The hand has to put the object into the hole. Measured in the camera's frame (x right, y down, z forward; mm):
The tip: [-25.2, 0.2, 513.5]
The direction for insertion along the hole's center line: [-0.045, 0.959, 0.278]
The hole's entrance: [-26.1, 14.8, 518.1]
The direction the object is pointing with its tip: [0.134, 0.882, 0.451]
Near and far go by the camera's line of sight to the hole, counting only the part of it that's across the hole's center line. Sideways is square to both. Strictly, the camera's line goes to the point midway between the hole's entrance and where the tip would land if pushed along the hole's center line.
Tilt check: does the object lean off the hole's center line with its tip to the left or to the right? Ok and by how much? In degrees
10.6° right
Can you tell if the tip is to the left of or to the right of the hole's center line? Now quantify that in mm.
0.2 mm right
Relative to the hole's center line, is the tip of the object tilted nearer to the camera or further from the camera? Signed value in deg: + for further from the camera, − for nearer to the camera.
10.6
